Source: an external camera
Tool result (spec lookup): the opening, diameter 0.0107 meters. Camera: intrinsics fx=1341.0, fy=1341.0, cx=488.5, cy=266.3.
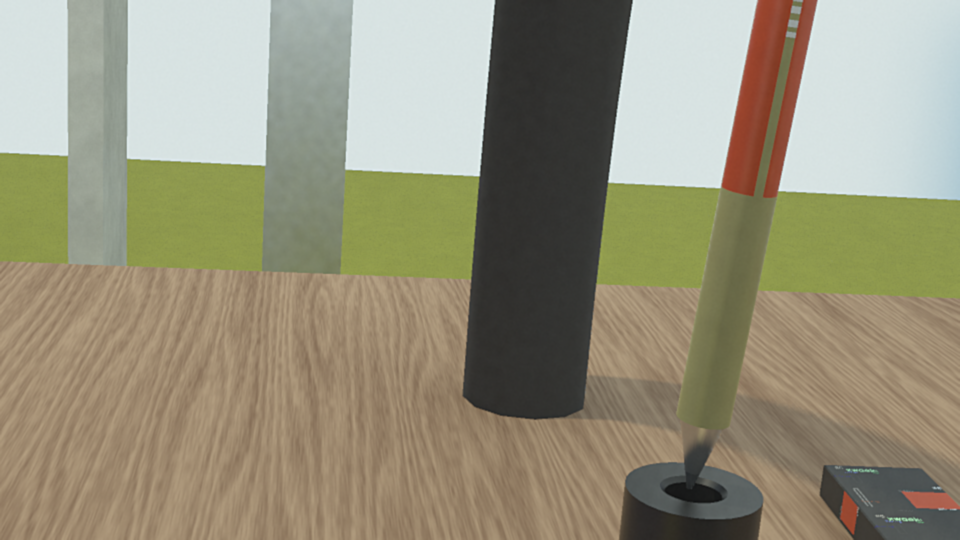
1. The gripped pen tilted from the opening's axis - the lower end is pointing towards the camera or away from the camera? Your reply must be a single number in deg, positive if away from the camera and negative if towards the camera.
0
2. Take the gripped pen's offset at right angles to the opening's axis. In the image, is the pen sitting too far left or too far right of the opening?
Left
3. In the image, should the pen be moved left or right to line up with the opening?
Right
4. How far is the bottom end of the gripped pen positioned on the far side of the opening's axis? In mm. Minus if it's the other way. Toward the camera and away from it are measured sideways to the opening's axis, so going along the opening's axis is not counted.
0
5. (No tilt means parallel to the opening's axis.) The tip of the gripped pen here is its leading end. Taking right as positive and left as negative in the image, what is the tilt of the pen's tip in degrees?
-4°
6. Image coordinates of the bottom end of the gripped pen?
[689, 488]
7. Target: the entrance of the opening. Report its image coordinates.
[693, 489]
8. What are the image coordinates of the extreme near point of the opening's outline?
[692, 500]
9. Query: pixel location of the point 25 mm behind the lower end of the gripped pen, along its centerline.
[714, 361]
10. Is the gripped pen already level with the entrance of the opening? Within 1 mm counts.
yes
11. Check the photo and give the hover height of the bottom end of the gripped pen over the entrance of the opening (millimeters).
0
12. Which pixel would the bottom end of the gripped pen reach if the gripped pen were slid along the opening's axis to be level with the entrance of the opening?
[689, 488]
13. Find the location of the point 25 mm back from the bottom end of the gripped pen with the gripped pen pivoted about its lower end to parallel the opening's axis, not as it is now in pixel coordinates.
[704, 359]
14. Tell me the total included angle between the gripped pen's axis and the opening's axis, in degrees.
4
